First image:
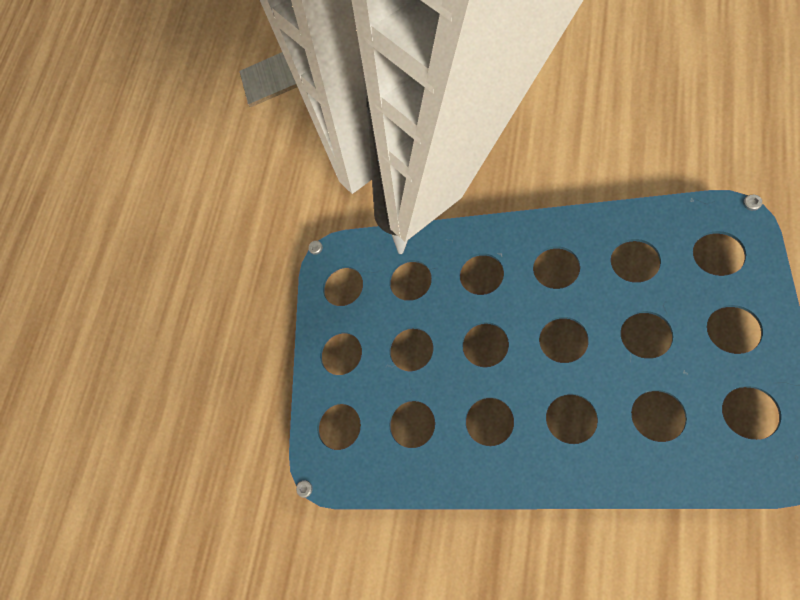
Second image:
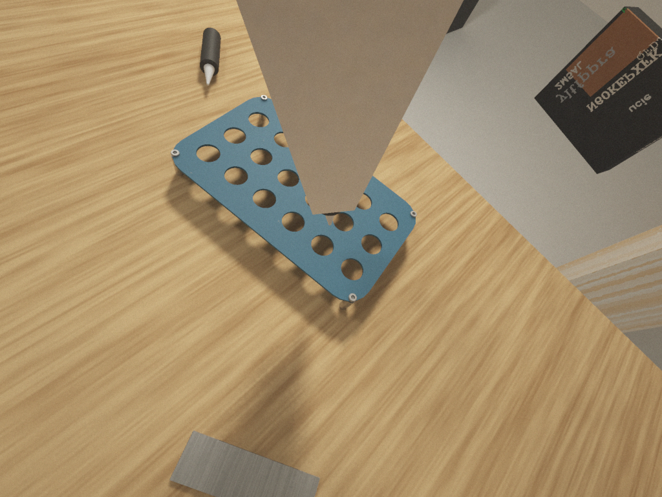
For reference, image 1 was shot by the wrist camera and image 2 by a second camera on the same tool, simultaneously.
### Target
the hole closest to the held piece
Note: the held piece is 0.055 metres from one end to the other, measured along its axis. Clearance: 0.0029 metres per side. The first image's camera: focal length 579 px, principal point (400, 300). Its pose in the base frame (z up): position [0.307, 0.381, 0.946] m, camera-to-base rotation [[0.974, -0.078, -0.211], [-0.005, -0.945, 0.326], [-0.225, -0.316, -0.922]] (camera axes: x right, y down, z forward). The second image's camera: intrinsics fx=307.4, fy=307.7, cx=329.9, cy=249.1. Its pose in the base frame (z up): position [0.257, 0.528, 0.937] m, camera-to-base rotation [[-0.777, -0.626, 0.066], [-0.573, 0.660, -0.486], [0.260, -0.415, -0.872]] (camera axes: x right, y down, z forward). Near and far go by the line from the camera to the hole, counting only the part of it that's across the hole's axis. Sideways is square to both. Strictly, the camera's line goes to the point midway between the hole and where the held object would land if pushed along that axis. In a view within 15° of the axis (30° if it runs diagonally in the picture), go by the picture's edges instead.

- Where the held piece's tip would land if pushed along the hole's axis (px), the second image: (319, 242)
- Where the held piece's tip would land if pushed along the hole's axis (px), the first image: (416, 279)
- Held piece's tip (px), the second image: (329, 224)
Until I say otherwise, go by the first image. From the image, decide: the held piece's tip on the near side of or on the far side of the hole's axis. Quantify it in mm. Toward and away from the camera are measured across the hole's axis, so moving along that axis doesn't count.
Near side, 0.9 mm
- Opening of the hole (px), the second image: (322, 245)
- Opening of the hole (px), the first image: (410, 280)
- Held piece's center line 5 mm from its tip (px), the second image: (329, 218)
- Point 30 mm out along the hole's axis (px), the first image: (386, 239)
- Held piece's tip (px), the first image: (400, 251)
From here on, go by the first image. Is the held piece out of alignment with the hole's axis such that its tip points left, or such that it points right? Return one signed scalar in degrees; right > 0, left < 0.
-15.1
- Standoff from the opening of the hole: 21.8 mm
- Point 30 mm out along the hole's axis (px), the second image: (337, 218)
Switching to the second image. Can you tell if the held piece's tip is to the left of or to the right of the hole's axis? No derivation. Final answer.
Left
